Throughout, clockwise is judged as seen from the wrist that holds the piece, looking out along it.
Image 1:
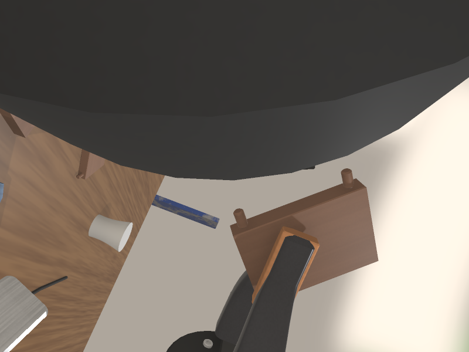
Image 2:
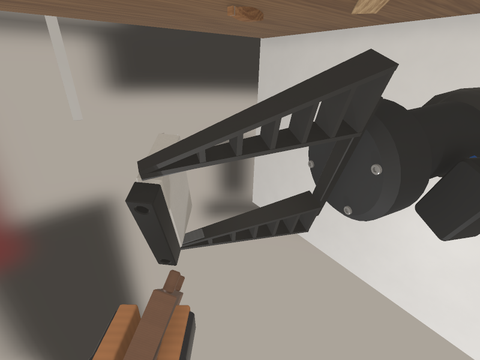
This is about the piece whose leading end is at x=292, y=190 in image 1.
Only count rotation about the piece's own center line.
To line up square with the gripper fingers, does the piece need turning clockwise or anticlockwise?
Anticlockwise

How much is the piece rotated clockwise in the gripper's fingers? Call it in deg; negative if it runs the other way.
10
